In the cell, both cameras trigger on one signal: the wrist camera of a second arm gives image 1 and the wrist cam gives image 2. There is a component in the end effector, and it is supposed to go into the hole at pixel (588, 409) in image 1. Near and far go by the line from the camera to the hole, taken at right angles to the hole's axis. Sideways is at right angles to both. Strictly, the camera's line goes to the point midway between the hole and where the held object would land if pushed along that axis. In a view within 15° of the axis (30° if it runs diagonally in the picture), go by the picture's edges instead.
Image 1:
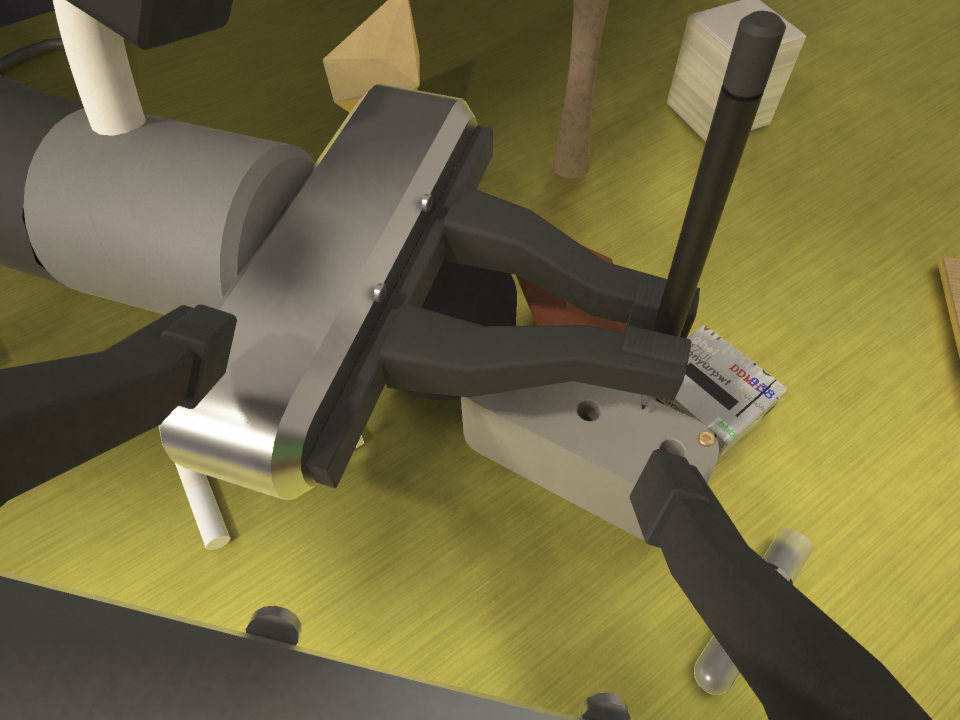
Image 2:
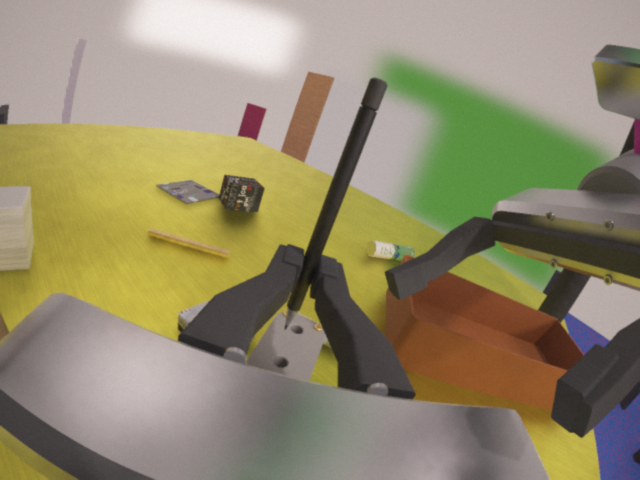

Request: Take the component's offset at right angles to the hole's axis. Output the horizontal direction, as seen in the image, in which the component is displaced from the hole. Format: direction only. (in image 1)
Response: right

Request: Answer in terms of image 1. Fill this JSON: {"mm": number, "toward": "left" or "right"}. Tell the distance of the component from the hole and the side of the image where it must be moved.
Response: {"mm": 15.7, "toward": "left"}

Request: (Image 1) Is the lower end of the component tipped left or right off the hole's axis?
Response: right

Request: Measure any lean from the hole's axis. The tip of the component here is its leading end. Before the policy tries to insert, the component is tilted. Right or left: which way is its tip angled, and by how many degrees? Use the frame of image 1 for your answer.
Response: Right, 2 degrees
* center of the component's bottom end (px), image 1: (642, 408)
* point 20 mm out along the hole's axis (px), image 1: (597, 377)
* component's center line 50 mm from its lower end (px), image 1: (674, 307)
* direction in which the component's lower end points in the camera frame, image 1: [0.05, 0.56, 0.83]
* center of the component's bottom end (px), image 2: (285, 329)
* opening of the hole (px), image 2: (280, 361)
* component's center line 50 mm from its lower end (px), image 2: (316, 246)
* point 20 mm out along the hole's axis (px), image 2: (291, 332)
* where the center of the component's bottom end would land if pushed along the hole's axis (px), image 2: (281, 339)
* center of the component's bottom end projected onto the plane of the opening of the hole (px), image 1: (638, 419)
